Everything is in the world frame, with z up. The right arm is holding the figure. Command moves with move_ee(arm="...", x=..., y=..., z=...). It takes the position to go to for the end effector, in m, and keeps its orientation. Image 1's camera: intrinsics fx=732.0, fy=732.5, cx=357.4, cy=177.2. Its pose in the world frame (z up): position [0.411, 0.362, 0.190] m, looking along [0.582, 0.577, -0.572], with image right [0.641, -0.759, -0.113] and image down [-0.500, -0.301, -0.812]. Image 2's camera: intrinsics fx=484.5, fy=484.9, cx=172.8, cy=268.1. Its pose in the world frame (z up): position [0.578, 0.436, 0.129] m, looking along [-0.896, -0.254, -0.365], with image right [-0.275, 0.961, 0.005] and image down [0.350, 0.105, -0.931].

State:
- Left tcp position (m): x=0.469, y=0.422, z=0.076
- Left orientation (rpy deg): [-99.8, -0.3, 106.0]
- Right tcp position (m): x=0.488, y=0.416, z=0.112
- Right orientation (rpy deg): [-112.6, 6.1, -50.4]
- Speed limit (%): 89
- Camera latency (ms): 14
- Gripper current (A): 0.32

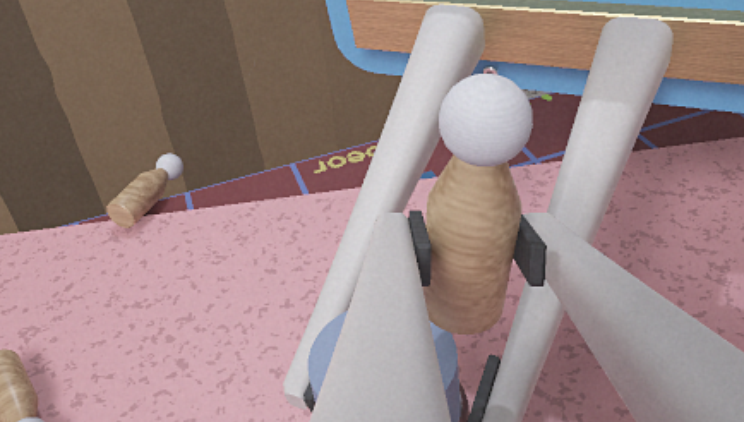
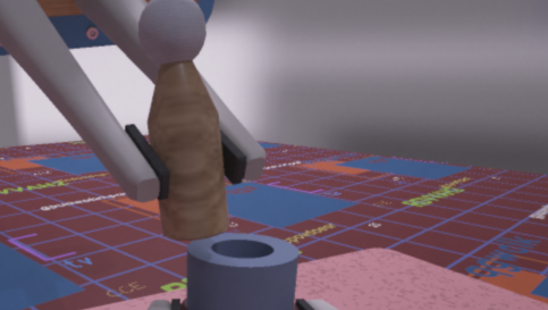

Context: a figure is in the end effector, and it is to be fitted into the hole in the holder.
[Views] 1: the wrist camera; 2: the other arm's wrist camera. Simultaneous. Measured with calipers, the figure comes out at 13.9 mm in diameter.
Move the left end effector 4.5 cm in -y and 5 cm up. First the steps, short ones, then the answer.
Now at x=0.469, y=0.422, z=0.076
Move by x=0.000, y=-0.045, z=0.050
x: 0.469 + 0.000 = 0.469
y: 0.422 - 0.045 = 0.377
z: 0.076 + 0.050 = 0.126
Answer: move_ee(arm="left", x=0.469, y=0.377, z=0.126)
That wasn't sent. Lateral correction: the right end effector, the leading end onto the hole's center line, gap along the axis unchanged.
move_ee(arm="right", x=0.475, y=0.424, z=0.112)
